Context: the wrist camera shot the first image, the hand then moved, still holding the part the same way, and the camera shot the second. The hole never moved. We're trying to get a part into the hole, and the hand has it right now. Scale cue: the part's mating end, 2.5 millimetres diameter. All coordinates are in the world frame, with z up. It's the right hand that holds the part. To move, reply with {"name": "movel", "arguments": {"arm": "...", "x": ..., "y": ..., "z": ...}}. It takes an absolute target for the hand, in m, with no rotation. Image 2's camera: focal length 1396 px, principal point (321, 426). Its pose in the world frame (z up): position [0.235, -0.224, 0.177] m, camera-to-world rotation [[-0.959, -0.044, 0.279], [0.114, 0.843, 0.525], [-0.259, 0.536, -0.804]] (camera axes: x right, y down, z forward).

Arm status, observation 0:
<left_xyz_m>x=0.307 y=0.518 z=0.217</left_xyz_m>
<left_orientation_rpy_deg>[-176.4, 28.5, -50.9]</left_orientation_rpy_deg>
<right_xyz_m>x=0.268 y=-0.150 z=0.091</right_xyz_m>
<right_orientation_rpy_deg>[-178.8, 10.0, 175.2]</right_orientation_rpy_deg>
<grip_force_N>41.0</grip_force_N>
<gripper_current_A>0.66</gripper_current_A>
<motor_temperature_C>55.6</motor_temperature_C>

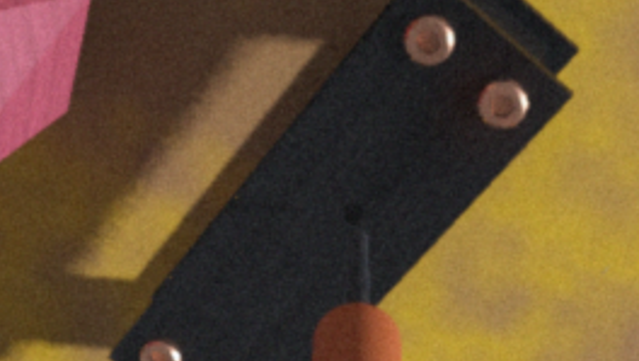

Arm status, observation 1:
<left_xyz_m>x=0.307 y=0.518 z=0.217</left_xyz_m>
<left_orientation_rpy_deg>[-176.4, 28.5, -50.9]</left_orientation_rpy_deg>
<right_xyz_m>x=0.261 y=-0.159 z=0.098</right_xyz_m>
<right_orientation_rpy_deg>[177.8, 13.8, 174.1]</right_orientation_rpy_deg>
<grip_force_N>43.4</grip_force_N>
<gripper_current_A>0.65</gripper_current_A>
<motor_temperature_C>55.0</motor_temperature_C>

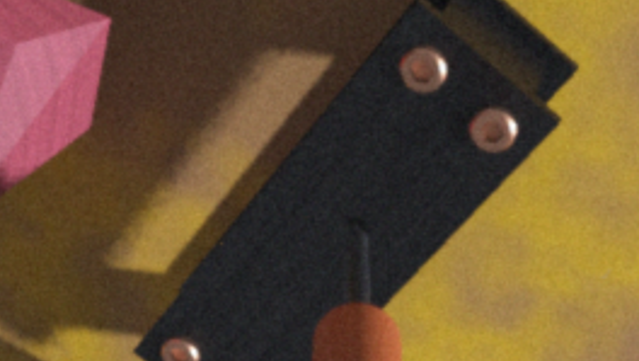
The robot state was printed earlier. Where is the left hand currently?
x=0.307 y=0.518 z=0.217
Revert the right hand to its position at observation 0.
{"name": "movel", "arguments": {"arm": "right", "x": 0.268, "y": -0.150, "z": 0.091}}
